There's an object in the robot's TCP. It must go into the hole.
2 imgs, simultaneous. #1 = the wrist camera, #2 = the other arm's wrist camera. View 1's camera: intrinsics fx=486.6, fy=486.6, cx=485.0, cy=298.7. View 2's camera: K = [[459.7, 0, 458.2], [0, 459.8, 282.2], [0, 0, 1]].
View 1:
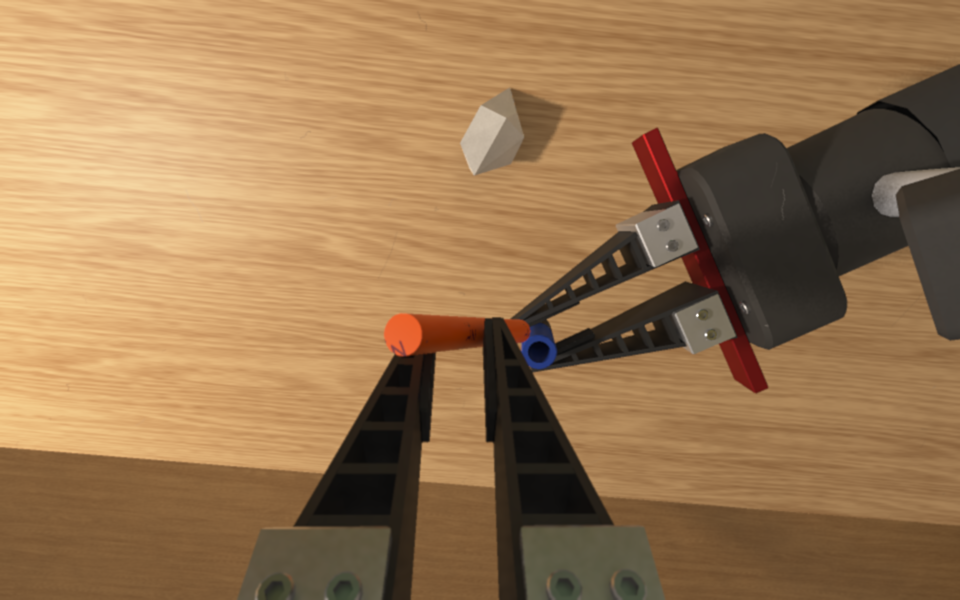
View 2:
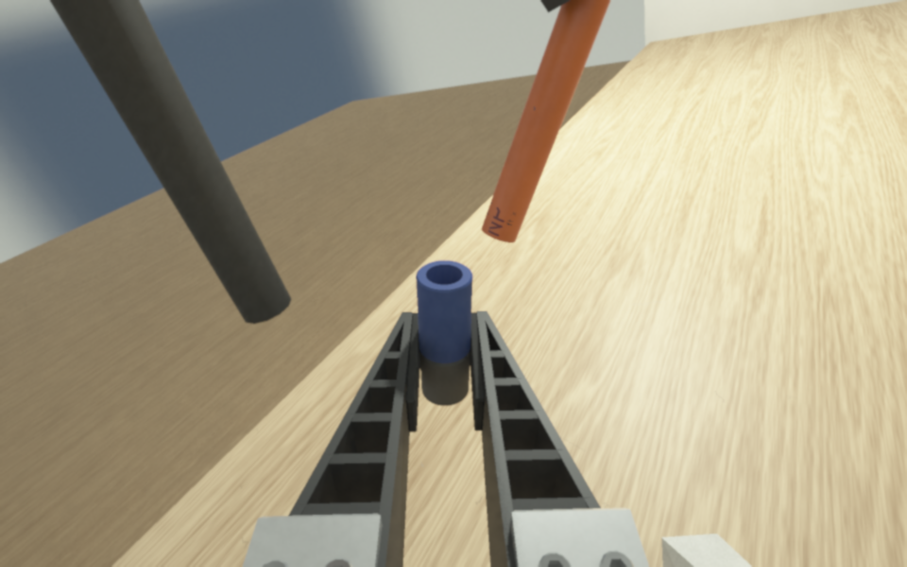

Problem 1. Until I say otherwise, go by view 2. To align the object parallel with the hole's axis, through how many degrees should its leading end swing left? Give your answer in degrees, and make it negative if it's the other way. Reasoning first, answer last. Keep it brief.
Leading end at (498, 234)
30 mm back along its center line: (552, 91)
If it were straight, that would be at (508, 87)
The difference has a component of 47.2 px right
At about 5.43 px/mm, that's 47.2 / 5.43 = 8.7 mm
Its back end leans asin(8.7 / 30) = 17° that way, so its leading end points left
Answer: -17
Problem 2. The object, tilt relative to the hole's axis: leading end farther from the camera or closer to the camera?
closer
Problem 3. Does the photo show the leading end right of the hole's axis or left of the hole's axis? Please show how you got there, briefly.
Leading end at (498, 234), hole at (444, 274)
Gap along the axis ≈ 8.6 mm
Pushed straight in, it lands at (496, 268)
Its miss has a component of 51.6 px right
Scale that way ≈ 4.45 px/mm
Offset = 51.6 / 4.45 = 11.6 mm
Answer: right
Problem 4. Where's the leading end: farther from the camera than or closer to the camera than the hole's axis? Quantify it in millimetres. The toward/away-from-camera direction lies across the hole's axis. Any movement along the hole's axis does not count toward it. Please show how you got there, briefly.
View 2: leading end at (498, 234), hole at (444, 274)
View 1: leading end at (518, 331), hole at (539, 352)
Let g be the gap along the axis, d the offset away from view 2's camera, and s the offset to the right in view 2
s ≈ 11.6 mm
In view 2 it looks 8.5 mm out along the axis: 0.83 g + 0.55 d - 0.04 s = 8.5
In view 1 it looks -6.0 mm across the axis (right is positive): -0.97 d - 0.25 s = -6.0
Solving: g = 8.7 mm, d = 3.2 mm
Answer: 3.2 mm farther
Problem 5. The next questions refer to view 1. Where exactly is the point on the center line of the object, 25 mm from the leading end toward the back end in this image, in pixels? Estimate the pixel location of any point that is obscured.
(495, 331)
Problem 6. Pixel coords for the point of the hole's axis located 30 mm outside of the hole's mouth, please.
(542, 379)
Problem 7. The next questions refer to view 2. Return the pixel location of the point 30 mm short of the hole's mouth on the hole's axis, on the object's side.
(443, 139)
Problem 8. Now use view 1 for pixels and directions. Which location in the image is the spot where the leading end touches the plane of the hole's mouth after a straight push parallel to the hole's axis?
(519, 325)
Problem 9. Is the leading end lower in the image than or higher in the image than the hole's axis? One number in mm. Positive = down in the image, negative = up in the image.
-9.6
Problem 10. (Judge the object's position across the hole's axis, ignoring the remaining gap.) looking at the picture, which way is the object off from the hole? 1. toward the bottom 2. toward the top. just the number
2
